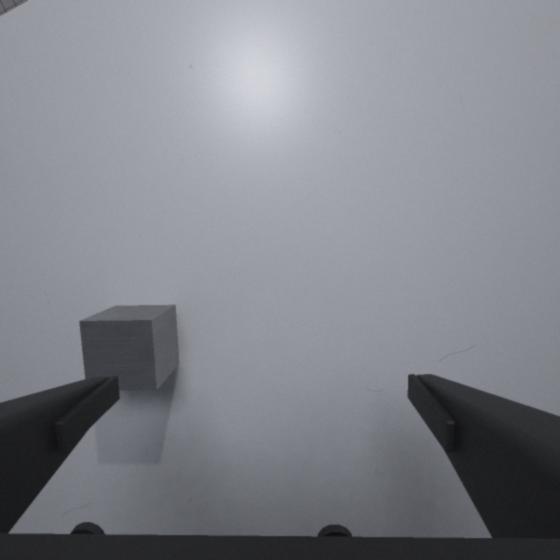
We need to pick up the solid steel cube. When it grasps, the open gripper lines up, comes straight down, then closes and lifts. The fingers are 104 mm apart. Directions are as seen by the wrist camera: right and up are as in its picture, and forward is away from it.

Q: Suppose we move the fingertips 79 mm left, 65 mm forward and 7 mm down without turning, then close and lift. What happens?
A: It's held firmly, and lifts cleanly.

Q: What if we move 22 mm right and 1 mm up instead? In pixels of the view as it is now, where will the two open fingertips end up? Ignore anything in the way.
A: (179, 384) and (468, 383)

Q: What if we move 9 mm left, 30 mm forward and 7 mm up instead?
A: (129, 350) and (362, 348)
